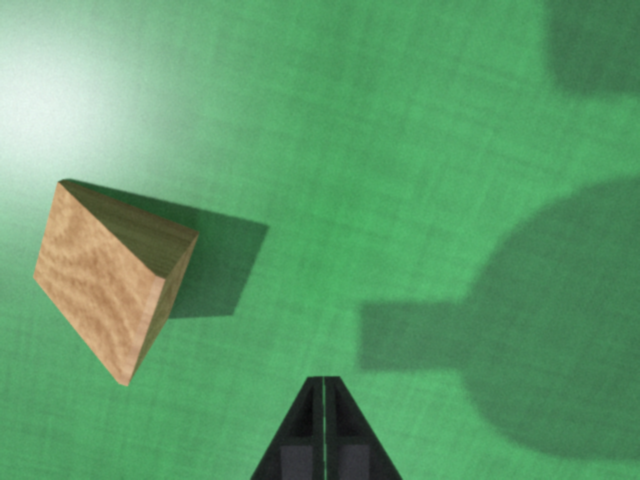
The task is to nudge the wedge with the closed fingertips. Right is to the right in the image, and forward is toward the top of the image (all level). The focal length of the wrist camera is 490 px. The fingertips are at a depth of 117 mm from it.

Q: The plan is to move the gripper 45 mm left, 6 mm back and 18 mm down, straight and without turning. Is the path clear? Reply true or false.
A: true

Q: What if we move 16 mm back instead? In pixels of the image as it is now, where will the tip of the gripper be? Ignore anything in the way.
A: (323, 453)

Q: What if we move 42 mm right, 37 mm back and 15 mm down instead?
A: (466, 473)

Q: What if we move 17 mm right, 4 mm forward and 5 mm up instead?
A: (400, 400)

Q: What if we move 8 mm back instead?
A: (323, 428)
